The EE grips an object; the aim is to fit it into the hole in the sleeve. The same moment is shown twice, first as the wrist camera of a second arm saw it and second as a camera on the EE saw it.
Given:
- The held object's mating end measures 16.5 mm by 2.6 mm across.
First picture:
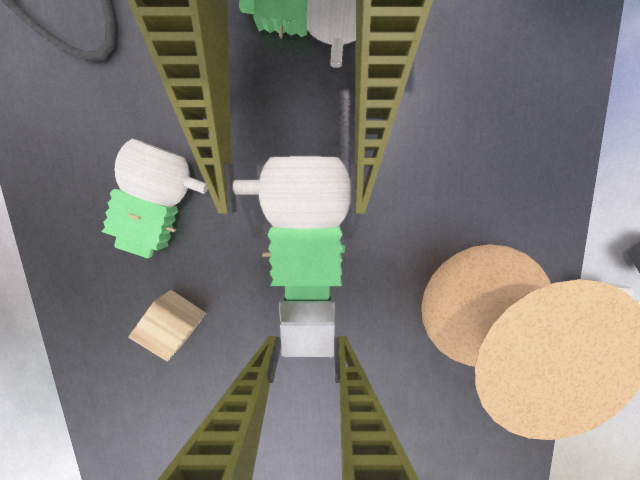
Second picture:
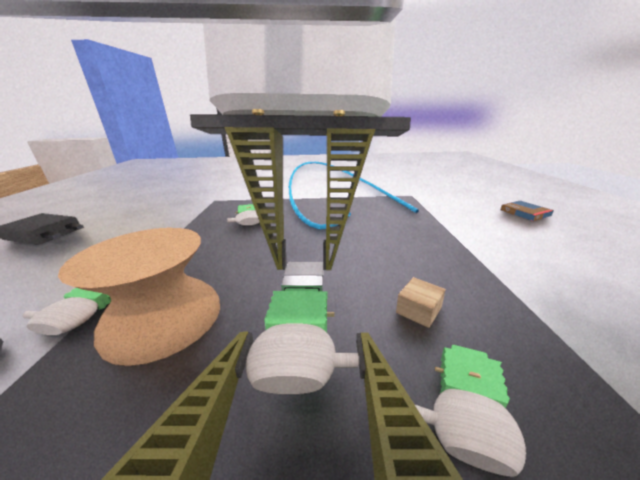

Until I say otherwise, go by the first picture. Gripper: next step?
It's lined up and straight, so slide it straight in.
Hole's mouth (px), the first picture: [307, 298]
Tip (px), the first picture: [307, 297]
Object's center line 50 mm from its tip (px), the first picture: [304, 160]
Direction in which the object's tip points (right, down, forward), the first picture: [0.00, 0.98, 0.22]
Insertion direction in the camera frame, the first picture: [0.00, 0.98, 0.22]
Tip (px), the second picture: [301, 290]
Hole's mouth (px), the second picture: [302, 290]
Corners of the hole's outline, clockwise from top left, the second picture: [285, 287], [318, 288], [318, 292], [285, 292]
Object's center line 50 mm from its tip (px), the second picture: [287, 382]
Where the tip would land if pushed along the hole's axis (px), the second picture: [301, 290]
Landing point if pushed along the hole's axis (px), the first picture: [307, 298]
